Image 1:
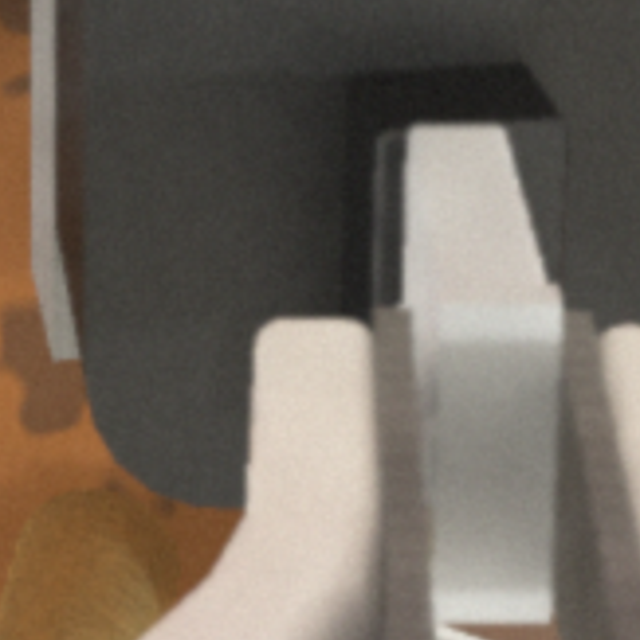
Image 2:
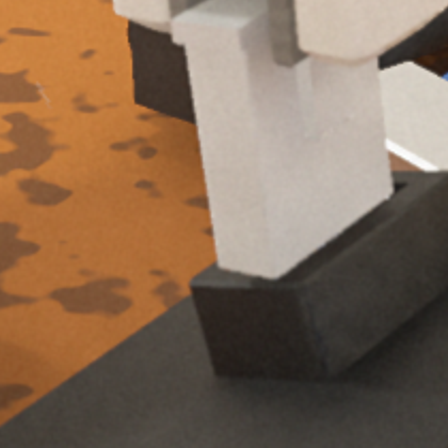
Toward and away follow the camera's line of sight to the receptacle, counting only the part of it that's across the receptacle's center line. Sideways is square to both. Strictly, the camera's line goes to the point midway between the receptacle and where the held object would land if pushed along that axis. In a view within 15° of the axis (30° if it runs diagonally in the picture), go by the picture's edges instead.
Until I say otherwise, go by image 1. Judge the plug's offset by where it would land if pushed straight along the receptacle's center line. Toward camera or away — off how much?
4.8 mm toward the camera.
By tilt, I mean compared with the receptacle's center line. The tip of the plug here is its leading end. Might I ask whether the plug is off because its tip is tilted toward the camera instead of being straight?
No
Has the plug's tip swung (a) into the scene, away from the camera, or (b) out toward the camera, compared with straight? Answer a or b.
a
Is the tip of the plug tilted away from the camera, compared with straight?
Yes
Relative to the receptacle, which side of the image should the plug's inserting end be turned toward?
Left
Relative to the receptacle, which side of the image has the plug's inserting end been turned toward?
Right
